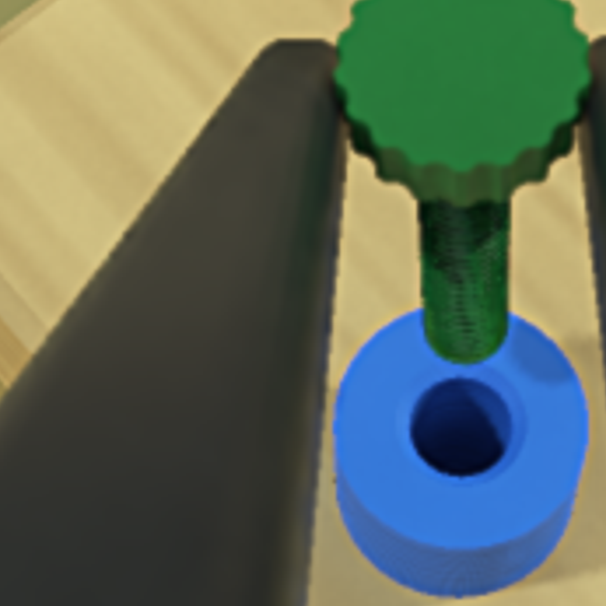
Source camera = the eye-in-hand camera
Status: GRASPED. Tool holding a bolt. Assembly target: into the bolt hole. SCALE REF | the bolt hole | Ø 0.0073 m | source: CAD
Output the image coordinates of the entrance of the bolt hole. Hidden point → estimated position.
[461, 422]
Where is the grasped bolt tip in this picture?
[465, 327]
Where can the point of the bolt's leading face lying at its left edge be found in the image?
[422, 324]
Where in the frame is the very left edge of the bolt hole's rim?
[409, 417]
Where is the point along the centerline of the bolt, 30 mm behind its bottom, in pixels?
[463, 107]
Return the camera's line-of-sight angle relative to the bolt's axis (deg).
24.9°
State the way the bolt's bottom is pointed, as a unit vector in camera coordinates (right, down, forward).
[0.02, 0.52, 0.85]
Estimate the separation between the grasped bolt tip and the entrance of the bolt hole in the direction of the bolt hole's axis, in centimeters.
0.74 cm
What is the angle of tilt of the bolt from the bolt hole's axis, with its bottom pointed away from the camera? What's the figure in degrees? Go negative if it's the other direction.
-4.8
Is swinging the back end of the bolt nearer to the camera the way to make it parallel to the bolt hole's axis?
yes
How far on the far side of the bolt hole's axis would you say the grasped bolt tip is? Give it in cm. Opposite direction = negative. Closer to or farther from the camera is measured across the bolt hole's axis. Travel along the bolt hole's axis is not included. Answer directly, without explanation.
0.43
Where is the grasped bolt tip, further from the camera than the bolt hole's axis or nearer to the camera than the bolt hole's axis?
further
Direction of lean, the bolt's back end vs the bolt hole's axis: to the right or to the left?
left
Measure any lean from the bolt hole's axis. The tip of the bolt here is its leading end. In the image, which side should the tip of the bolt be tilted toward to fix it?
Left
